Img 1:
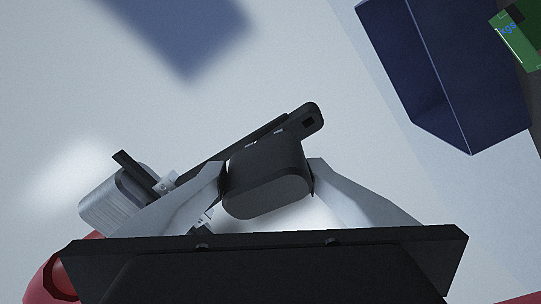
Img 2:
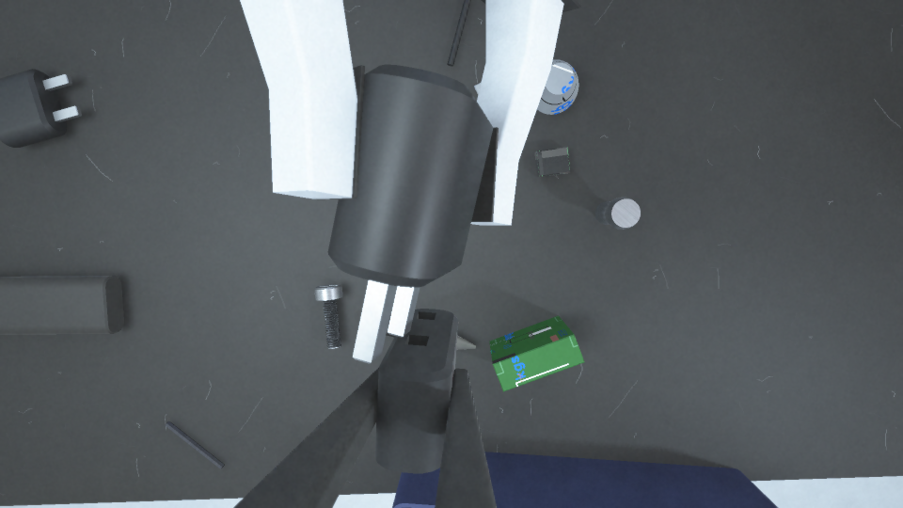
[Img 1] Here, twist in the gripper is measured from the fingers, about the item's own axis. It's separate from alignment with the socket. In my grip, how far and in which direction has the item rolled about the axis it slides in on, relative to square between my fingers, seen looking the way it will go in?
27° counterclockwise
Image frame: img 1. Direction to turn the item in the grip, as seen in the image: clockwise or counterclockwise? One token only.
clockwise
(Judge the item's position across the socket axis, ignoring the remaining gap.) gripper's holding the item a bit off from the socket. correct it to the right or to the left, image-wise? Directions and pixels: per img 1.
to the right
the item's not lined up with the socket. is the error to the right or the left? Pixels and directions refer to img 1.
to the left
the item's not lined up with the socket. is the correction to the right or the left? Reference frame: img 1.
to the right
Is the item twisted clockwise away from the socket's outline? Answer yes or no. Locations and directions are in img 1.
Yes
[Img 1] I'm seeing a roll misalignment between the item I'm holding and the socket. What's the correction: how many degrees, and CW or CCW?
9° CCW
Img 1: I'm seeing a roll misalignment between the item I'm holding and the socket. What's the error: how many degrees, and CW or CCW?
9° CW
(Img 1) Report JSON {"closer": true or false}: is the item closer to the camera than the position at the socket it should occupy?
{"closer": false}
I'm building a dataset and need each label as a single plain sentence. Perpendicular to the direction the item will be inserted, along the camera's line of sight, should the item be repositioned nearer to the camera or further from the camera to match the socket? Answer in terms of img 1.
It should be repositioned nearer to the camera.
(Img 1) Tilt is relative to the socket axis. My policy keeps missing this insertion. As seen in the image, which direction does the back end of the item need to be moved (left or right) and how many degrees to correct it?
Left, 8 degrees
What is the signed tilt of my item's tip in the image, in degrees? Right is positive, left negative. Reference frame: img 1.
-8°
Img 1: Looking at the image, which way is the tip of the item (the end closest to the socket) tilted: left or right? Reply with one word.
left
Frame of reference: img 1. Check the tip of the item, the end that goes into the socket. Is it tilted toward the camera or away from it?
Toward the camera
